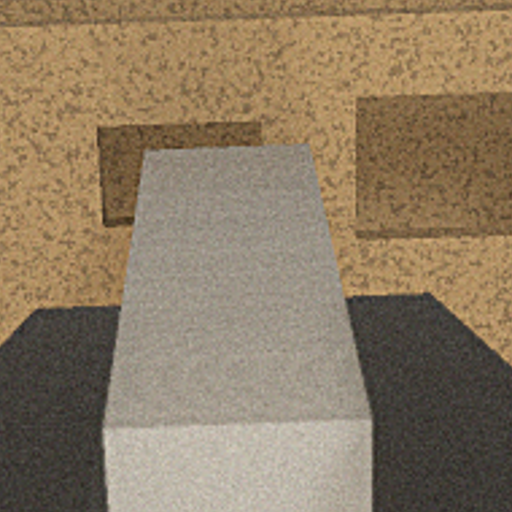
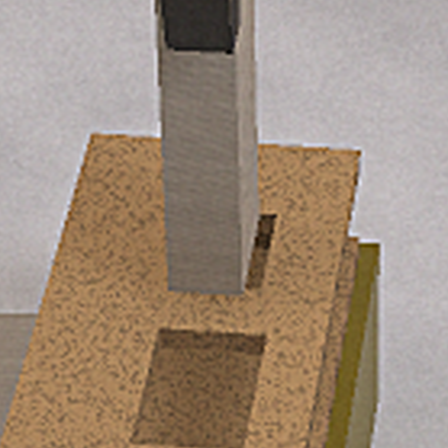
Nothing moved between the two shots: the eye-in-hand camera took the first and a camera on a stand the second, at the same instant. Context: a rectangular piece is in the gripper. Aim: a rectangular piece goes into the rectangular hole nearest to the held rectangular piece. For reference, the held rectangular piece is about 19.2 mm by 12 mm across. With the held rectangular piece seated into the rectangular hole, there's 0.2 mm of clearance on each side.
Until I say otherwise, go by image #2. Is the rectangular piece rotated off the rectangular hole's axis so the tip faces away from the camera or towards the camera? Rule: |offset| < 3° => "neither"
neither
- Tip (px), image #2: (214, 254)
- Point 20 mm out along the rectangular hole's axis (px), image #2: (229, 153)
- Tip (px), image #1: (228, 197)
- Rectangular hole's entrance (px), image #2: (231, 249)
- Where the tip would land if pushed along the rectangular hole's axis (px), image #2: (214, 270)
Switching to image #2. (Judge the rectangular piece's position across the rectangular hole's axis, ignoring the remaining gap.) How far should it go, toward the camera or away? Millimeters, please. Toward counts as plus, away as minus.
-5 mm
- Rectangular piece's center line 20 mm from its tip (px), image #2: (211, 160)
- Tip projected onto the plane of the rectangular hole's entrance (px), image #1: (229, 189)
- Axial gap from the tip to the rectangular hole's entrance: 4 mm
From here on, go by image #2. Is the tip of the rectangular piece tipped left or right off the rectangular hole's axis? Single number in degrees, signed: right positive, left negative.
0
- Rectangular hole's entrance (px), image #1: (180, 174)
